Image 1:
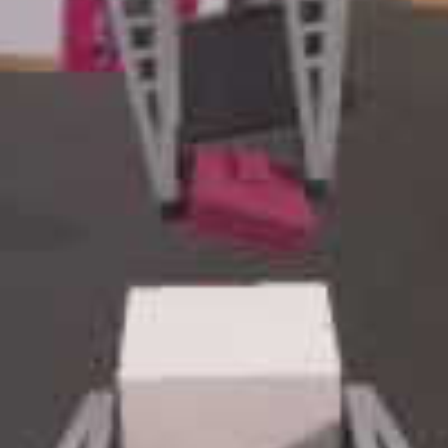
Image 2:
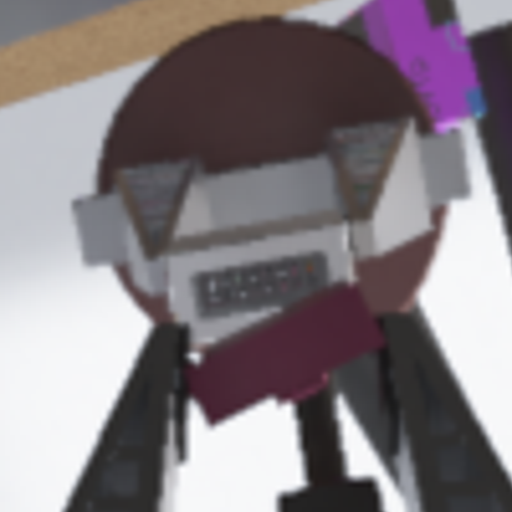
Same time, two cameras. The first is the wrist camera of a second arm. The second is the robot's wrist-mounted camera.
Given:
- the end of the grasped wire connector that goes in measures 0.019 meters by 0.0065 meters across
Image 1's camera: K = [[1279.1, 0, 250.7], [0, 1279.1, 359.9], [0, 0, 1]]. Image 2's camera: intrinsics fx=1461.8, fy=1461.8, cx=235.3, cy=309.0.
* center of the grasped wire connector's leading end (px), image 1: [248, 228]
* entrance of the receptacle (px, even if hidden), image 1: [228, 329]
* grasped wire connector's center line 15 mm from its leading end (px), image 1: [245, 199]
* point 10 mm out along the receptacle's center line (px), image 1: [228, 296]
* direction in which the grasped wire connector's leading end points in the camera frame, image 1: [0.03, 0.41, -0.91]
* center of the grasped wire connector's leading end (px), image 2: [288, 335]
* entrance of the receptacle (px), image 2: [261, 286]
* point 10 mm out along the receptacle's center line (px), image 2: [259, 296]
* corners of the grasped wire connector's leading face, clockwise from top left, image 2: [207, 346], [346, 276], [370, 324], [231, 393]
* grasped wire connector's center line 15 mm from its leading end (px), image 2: [285, 346]
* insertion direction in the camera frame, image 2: [0.04, -0.15, 0.99]
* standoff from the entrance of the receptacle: 27 mm
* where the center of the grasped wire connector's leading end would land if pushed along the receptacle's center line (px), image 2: [289, 302]
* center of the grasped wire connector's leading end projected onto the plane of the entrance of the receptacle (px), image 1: [253, 309]
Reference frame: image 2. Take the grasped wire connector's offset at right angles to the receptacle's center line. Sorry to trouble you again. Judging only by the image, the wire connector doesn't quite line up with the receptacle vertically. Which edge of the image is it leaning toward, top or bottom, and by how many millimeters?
Bottom, 2 mm
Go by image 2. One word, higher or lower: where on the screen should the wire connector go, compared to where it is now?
higher
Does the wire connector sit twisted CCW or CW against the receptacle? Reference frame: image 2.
It sits twisted 17° CCW.
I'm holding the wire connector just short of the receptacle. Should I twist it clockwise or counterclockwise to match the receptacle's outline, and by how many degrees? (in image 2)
Clockwise, 17 degrees.
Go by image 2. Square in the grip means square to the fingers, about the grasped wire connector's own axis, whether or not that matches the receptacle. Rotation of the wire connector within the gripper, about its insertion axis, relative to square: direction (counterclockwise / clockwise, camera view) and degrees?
counterclockwise, 24°
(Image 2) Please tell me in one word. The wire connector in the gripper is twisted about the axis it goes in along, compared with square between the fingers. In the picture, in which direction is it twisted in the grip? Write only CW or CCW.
CCW
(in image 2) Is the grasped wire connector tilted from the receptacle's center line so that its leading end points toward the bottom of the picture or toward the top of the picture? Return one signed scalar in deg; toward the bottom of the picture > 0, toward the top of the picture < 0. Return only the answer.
5
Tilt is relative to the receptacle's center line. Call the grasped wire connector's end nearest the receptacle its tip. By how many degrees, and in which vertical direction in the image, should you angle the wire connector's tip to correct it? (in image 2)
5° up
